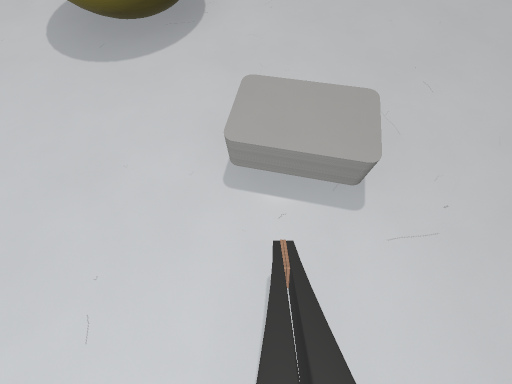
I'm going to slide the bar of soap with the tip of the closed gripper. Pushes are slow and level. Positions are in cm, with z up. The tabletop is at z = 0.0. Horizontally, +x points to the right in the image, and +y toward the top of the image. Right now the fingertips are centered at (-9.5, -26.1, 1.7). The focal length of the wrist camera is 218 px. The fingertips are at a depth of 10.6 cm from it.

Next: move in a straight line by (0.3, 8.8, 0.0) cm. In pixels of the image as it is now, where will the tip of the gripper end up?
(280, 113)

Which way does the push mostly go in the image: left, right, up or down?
up

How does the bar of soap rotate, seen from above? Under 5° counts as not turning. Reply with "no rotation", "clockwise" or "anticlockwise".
clockwise
